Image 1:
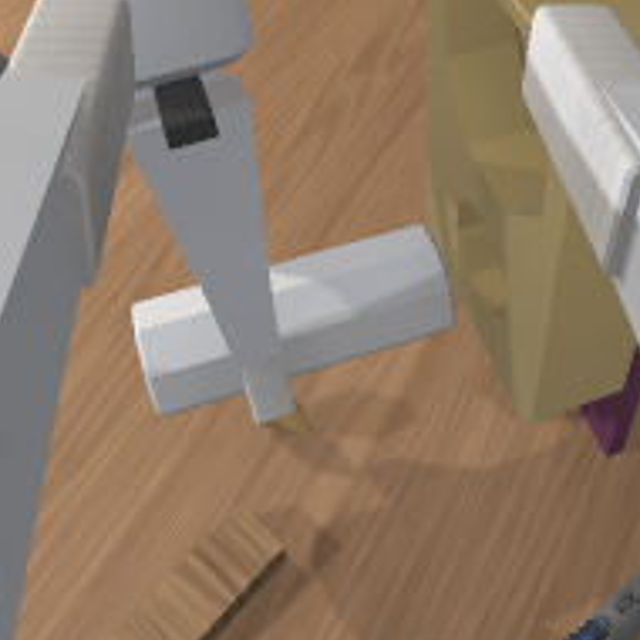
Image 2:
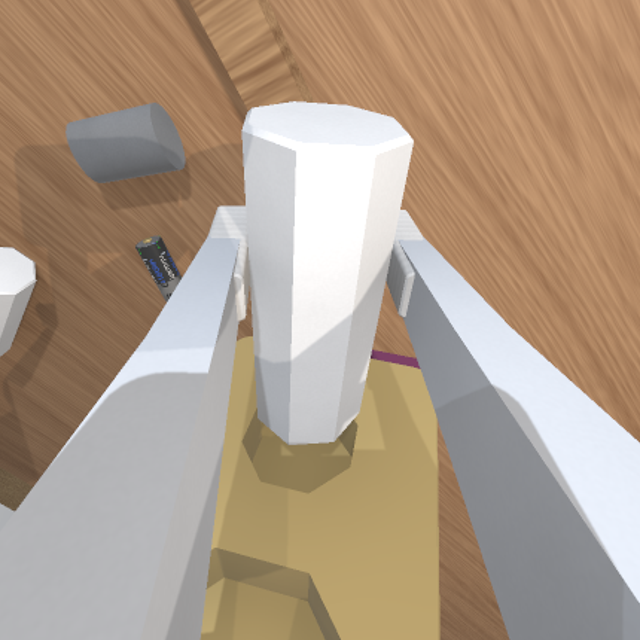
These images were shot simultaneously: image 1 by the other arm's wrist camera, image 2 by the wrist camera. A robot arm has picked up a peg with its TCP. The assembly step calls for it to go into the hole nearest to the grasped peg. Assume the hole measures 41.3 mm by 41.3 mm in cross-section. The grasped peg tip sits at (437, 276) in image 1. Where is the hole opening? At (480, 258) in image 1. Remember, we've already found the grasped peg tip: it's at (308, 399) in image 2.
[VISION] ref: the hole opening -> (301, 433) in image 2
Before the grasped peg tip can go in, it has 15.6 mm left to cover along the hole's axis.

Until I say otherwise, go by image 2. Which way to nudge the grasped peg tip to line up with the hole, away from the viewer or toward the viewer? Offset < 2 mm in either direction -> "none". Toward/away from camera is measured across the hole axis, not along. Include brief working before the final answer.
Image 2: tip at (308, 399), hole at (301, 433)
Image 1: tip at (437, 276), hole at (480, 258)
Let g be the gap along the axis, d the offset away from image 2's camera, and s the offset to the right in image 2
s ≈ 2.2 mm
In image 2 it looks 11.4 mm out along the axis: 0.53 g + 0.85 d - 0.01 s = 11.4
In image 1 it looks 16.1 mm out along the axis: 0.96 g + 0.18 d + 0.2 s = 16.1
Solving: g = 15.6 mm, d = 3.7 mm
Final answer: Toward
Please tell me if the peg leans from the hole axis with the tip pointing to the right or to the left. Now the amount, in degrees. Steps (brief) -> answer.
Tip at (308, 399)
50 mm back along its center line: (315, 294)
If it were straight, that would be at (311, 293)
The difference has a component of 4.1 px to the right
At about 3.39 px/mm, that's 4.1 / 3.39 = 1.2 mm
Its back end leans asin(1.2 / 50) = 1° that way, so its tip points to the left
Final answer: Left, 1 degree
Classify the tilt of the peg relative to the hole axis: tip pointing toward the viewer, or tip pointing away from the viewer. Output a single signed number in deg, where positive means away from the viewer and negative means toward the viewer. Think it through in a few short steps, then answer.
If it were straight, the peg would be seen about 37° from end-on
It's seen about 36° from end-on
Its back end leans 37 - 36 = 1° toward the viewer, so its tip points away from the viewer
Final answer: 1
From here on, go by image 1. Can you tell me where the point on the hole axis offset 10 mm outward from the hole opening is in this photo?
(453, 267)
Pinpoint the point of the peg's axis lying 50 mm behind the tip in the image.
(295, 318)
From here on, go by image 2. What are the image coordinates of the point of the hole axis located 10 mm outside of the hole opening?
(301, 417)
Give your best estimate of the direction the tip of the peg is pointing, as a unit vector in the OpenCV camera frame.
[-0.09, 0.82, 0.57]
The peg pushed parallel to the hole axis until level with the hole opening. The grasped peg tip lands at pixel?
(307, 424)
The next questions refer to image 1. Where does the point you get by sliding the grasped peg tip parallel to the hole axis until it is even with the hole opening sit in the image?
(478, 263)
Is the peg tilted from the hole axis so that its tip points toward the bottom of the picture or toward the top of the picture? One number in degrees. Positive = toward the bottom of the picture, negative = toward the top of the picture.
1
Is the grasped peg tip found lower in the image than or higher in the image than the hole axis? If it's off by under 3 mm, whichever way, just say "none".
none
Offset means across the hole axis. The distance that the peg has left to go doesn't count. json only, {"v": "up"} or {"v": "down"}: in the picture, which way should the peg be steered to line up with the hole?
{"v": "up"}
